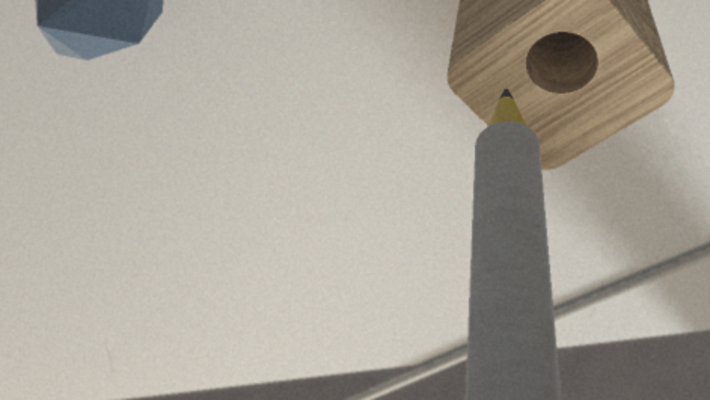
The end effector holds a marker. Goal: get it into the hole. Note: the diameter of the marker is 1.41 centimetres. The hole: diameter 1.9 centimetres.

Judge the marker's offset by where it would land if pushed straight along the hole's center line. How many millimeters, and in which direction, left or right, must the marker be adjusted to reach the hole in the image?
14.2 mm, right

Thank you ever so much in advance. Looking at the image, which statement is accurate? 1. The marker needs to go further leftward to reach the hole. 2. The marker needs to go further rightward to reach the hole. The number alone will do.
2

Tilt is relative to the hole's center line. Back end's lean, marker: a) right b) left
a

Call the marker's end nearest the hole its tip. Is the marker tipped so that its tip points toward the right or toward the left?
Its tip points toward the left.

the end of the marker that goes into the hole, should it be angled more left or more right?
right

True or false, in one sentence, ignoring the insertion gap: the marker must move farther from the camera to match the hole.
True, it must move farther from the camera.

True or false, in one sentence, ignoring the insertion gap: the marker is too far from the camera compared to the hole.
False, it is not too far from the camera.

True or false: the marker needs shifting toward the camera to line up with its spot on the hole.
False
